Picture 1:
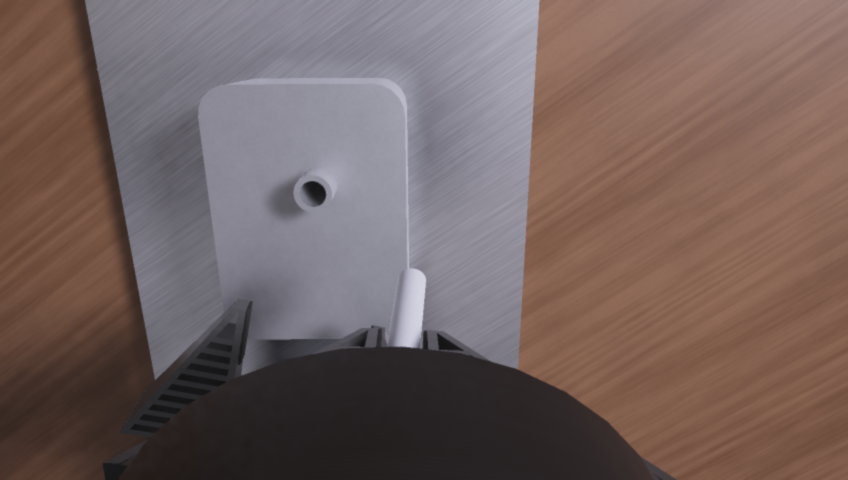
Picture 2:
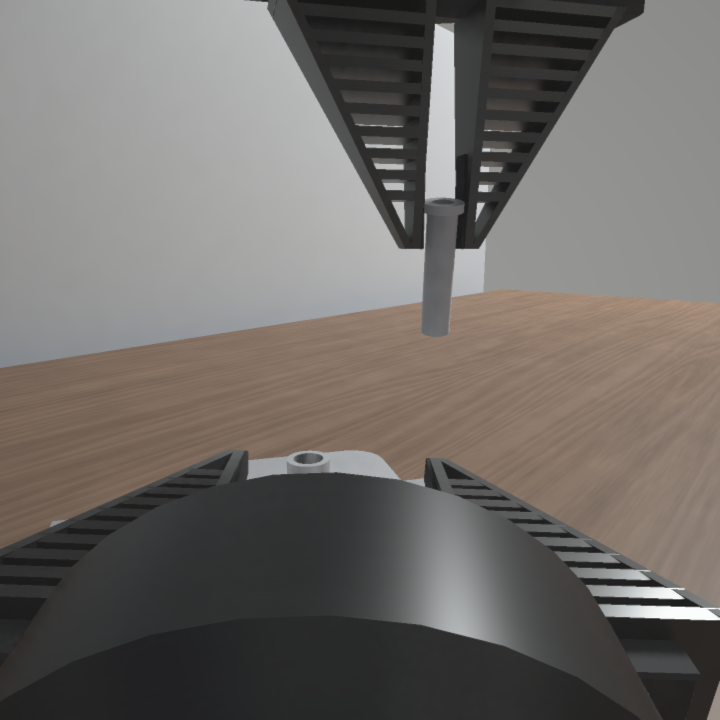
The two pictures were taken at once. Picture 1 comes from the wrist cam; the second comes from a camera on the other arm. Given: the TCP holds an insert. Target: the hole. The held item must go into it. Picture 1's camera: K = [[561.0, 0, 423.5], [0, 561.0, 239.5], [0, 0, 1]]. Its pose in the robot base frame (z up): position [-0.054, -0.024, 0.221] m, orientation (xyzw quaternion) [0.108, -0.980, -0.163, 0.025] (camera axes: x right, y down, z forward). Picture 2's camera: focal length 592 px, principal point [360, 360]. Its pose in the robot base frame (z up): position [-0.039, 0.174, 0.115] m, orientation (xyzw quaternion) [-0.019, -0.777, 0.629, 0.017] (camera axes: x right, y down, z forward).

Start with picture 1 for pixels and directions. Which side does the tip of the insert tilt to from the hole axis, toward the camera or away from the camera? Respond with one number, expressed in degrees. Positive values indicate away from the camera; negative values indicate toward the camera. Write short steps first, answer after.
If it were straight, the insert would be seen about 23° from end-on
It's seen about 38° from end-on
Its back end leans 38 - 23 = 15° away from the camera, so its tip points toward the camera
=> -15

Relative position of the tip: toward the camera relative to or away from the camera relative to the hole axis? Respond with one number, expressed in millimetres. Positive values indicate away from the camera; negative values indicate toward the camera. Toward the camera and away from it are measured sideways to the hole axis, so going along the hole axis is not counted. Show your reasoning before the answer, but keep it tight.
Picture 1: tip at [411, 279], hole at [312, 194]
Picture 2: tip at [434, 331], hole at [308, 458]
Let g be the gap along the axis, d the offset away from picture 1's camera, and s the offset to the right in picture 1
s ≈ 32.5 mm
In picture 1 it looks 3.7 mm out along the axis: 0.3 g + 0.91 d - 0.3 s = 3.7
In picture 2 it looks 30.2 mm out along the axis: 0.93 g - 0.36 d - 0.05 s = 30.2
Solving: g = 35.4 mm, d = 3.1 mm
=> 3.1

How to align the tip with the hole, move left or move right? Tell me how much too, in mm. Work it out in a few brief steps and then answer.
Tip at [411, 279], hole at [312, 194]
Gap along the axis ≈ 35.3 mm
Pushed straight in, it lands at [412, 235]
Its miss has a component of 107.4 px right
Scale that way ≈ 3.3 px/mm
Offset = 107.4 / 3.3 = 32.5 mm
=> Left, 32.5 mm
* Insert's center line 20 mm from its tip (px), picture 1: [404, 335]
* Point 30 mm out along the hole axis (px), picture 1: [292, 223]
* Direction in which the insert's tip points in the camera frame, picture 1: [0.06, -0.55, 0.83]
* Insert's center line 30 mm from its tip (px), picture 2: [442, 209]
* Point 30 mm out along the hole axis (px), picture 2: [306, 348]
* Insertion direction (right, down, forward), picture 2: [0.00, 0.98, 0.21]
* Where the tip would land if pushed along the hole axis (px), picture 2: [431, 465]
